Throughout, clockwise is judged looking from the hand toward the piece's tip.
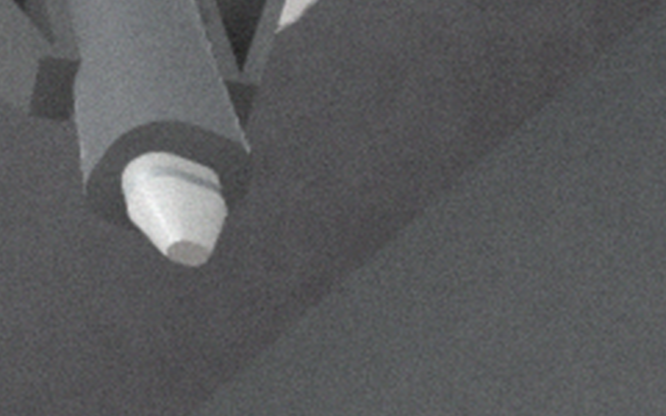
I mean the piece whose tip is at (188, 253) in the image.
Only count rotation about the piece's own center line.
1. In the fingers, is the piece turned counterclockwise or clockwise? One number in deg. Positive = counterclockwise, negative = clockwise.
15
